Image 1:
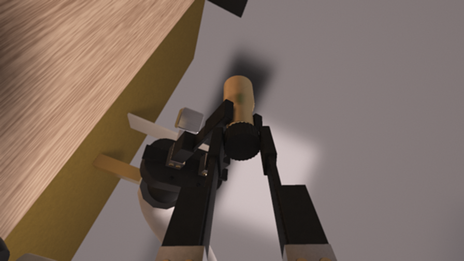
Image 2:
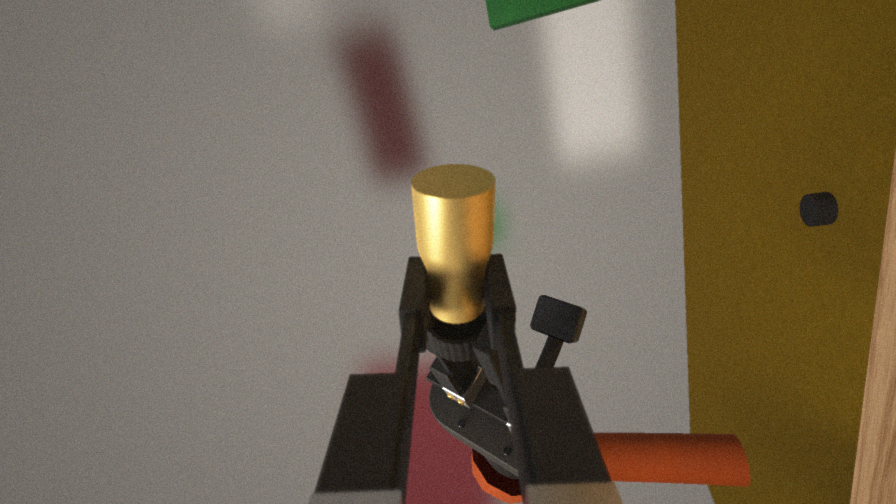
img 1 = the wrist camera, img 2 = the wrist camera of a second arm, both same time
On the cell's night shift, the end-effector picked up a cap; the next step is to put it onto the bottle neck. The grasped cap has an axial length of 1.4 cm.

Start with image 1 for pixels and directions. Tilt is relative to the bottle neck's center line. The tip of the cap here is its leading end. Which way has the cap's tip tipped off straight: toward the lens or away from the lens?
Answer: Away from the lens, by 11°.
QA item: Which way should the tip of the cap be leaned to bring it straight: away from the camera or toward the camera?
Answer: The tip should be leaned 11° toward the camera.
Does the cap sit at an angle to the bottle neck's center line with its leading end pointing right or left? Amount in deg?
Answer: Left, 4 degrees
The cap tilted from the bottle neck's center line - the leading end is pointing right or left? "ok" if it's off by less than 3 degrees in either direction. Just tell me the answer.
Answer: Left
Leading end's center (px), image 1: (240,136)
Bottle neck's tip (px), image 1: (240,130)
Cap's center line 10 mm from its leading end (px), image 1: (242,144)
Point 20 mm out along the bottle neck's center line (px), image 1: (241,150)
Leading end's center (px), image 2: (457,315)
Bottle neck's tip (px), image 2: (457,304)
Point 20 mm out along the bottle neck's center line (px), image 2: (458,338)
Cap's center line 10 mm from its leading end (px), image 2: (459,328)
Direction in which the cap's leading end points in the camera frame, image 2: [-0.08, -0.70, -0.71]
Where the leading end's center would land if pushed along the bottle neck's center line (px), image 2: (457,304)
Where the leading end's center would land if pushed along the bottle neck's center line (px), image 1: (240,130)
